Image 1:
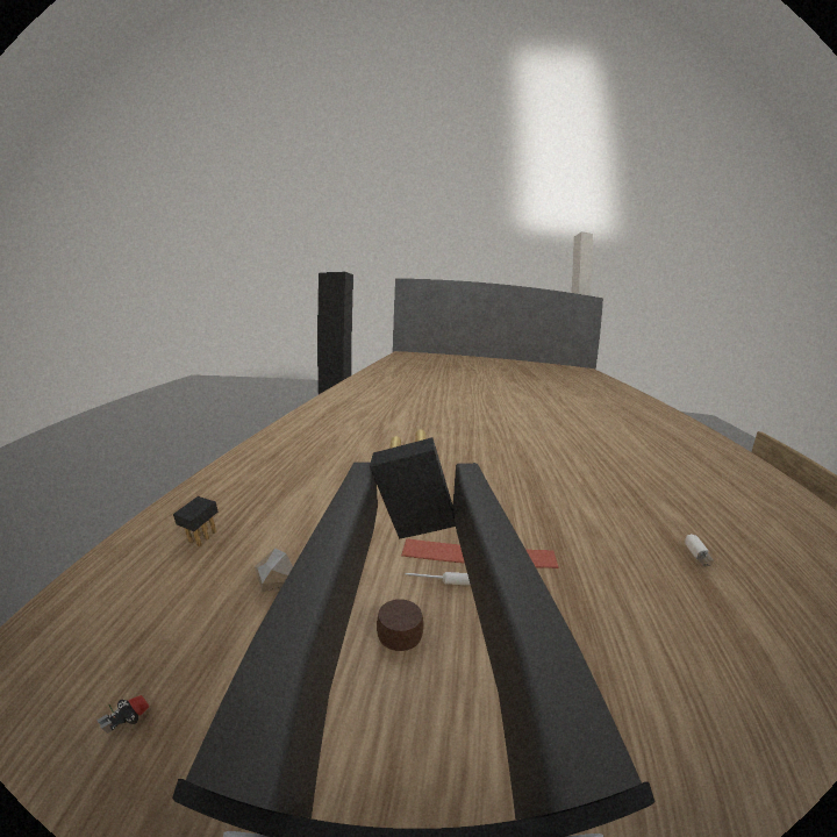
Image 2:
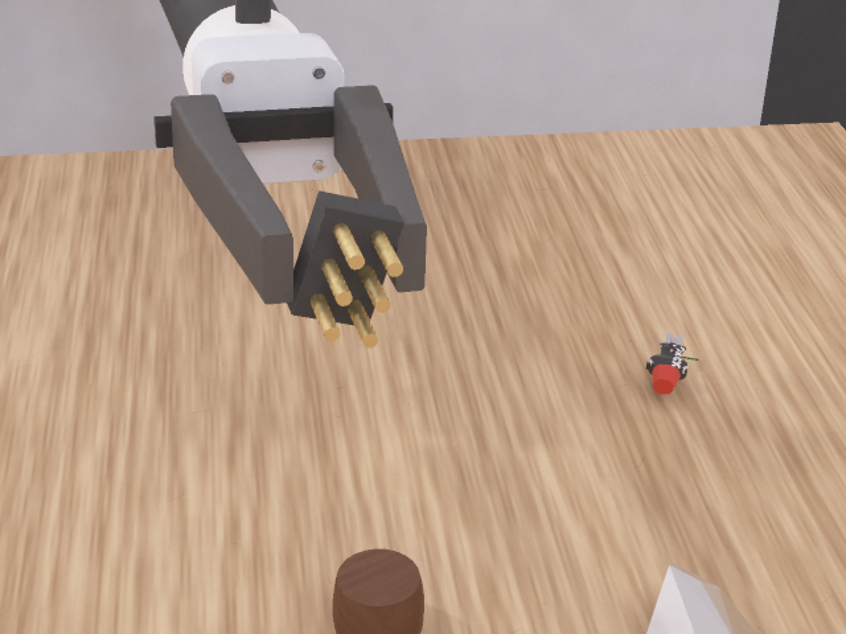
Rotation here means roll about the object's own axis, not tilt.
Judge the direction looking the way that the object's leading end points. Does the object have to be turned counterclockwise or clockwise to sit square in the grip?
clockwise

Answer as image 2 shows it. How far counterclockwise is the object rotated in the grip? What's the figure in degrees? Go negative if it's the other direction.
-17

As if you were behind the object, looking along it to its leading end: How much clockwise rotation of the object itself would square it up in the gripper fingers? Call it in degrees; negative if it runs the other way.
+17

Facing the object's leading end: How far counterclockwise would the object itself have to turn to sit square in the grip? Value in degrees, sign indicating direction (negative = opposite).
+17

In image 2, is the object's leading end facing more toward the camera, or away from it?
toward
